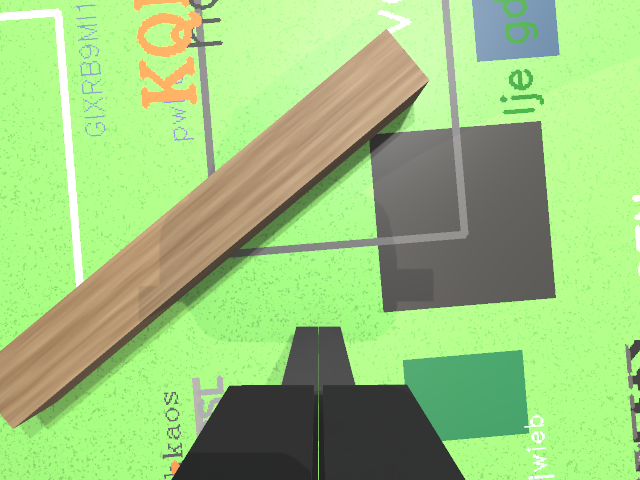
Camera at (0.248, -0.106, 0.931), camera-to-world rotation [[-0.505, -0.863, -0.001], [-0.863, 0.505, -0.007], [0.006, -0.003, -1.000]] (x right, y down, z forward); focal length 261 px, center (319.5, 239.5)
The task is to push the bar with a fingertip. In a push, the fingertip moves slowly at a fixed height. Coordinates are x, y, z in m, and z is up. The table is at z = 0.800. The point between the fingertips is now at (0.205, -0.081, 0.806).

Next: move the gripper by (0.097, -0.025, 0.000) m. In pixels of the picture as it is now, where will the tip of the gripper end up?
(261, 143)

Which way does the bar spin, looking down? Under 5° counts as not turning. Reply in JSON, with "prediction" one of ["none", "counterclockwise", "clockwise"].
{"prediction": "counterclockwise"}
